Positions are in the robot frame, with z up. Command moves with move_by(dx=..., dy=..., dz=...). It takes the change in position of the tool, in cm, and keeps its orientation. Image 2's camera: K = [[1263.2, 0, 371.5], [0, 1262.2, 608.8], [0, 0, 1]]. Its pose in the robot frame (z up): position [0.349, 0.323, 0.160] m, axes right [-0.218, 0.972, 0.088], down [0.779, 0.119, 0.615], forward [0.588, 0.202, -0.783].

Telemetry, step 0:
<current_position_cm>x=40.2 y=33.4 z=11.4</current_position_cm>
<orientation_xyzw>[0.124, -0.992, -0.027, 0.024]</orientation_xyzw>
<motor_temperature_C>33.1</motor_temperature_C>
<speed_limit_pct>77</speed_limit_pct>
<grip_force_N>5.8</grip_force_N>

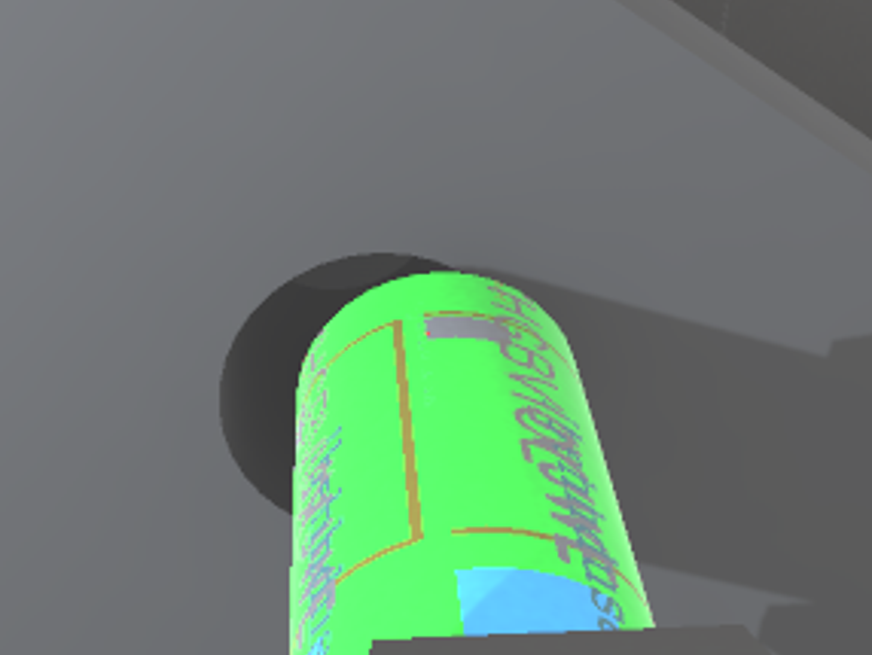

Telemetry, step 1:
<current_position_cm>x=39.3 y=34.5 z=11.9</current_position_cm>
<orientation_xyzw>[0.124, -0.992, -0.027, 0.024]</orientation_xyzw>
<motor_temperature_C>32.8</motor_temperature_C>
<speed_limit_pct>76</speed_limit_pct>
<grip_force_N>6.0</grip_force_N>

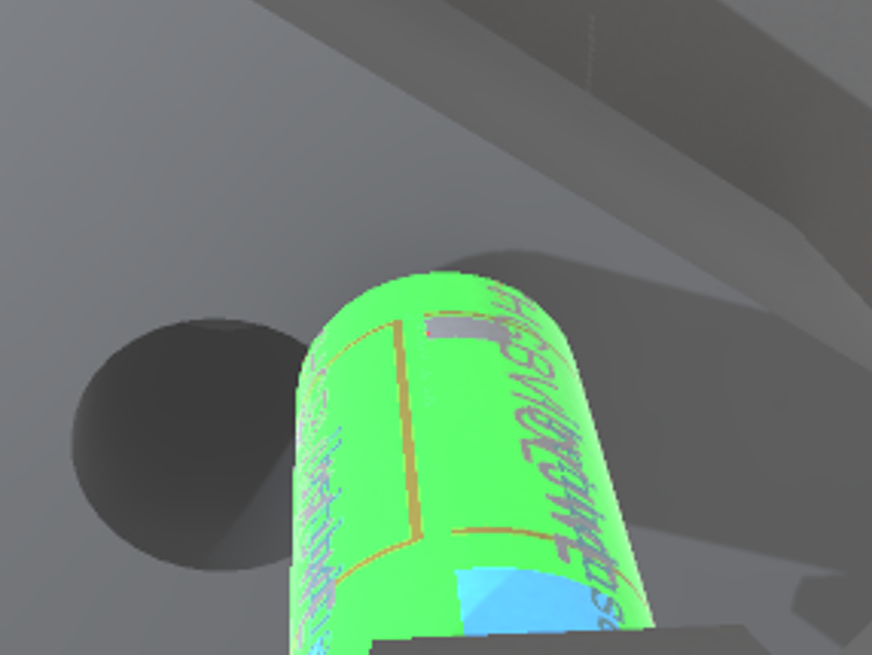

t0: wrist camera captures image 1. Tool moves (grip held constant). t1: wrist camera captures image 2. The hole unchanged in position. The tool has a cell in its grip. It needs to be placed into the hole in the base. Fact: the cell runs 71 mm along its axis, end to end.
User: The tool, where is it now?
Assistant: x=39.3 y=34.5 z=11.9
